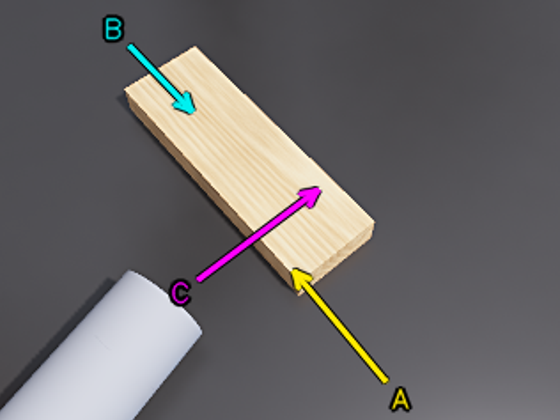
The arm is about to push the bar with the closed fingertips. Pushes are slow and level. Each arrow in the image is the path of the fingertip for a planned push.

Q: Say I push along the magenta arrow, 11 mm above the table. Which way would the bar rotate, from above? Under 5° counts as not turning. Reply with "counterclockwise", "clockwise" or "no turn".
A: counterclockwise
